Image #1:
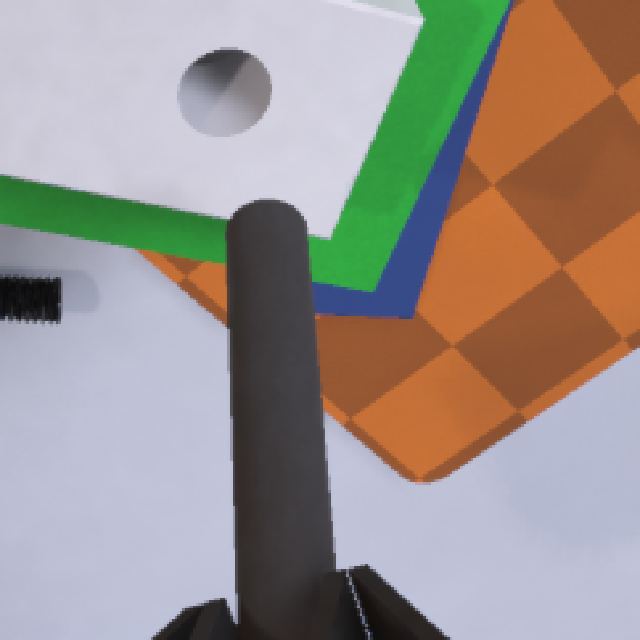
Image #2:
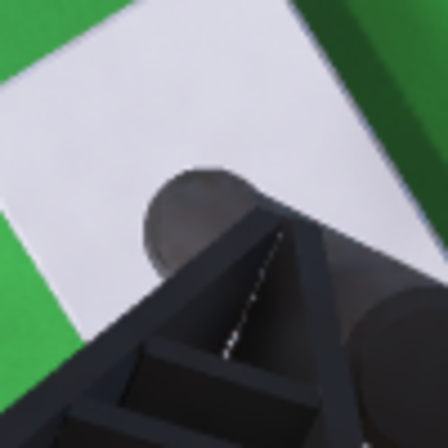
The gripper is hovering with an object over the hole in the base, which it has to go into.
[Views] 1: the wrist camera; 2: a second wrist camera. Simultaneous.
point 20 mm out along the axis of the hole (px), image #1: (257, 200)
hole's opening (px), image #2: (207, 232)
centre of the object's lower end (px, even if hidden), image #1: (266, 227)
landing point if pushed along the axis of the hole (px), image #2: (212, 220)
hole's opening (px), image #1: (224, 93)
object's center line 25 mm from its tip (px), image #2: (276, 276)
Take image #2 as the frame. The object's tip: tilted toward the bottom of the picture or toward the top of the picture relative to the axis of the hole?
up
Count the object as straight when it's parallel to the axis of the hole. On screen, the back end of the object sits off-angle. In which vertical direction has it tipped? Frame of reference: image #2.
Down
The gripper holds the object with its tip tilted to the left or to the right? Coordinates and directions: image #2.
The tip is tilted to the left.
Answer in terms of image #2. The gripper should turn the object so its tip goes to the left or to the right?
So the tip goes to the right.
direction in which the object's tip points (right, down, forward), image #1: [-0.03, -0.80, 0.60]
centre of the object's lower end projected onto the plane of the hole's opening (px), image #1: (228, 101)
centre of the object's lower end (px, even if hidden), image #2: (214, 234)
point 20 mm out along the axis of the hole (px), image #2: (209, 245)
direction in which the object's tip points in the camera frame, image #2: [-0.17, -0.09, 0.98]
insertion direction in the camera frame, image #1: [-0.17, -0.76, 0.63]
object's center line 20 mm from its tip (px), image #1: (274, 368)
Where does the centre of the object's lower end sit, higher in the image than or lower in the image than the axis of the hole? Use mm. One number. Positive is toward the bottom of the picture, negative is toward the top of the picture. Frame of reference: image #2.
-0.9
